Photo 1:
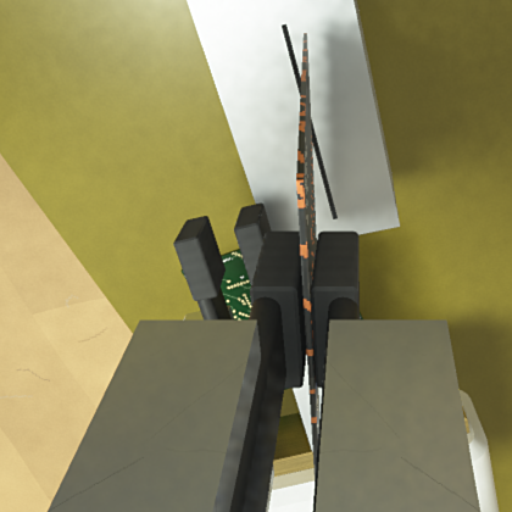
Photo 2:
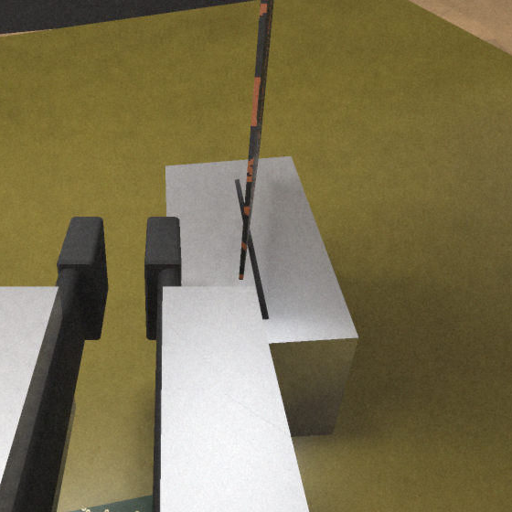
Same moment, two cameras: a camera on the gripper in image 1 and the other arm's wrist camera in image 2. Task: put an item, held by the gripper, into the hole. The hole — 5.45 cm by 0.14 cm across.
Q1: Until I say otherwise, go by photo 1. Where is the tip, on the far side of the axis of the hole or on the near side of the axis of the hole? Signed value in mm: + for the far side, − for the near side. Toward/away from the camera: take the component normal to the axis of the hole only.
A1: 0
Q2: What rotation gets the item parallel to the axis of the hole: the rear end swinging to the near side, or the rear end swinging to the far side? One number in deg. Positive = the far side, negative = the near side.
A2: 1
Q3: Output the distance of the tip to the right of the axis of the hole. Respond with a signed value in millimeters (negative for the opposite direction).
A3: 0
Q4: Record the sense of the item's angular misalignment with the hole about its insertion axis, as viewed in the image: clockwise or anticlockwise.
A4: clockwise
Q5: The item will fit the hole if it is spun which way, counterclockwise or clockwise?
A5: counterclockwise
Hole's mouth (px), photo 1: (311, 130)
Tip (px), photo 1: (310, 145)
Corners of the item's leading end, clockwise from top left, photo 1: (303, 39), (307, 39), (316, 235), (313, 235)
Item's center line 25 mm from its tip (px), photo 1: (310, 185)
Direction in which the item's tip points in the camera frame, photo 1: [-0.07, -0.54, 0.84]
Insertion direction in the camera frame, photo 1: [-0.03, -0.55, 0.84]
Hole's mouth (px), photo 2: (249, 238)
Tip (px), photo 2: (251, 202)
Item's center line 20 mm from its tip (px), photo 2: (257, 126)
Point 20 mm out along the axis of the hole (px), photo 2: (251, 171)
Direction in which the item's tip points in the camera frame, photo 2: [0.04, 0.74, 0.67]
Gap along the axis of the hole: 11 mm
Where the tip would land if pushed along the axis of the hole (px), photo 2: (249, 238)
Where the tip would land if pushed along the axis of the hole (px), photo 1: (312, 130)
